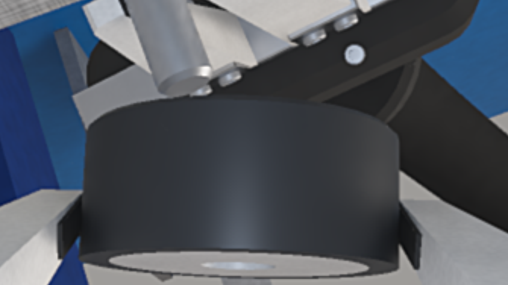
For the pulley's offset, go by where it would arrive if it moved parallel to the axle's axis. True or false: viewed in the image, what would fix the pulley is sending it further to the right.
False
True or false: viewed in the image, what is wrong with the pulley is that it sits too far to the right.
True
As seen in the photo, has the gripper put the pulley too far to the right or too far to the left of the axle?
It has put it too far to the right.
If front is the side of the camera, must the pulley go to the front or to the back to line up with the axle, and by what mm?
To the back, 1.3 mm.
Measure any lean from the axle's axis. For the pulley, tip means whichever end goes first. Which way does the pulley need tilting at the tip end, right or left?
Left
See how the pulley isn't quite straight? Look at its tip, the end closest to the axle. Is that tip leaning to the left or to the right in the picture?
Right
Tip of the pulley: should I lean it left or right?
Left.
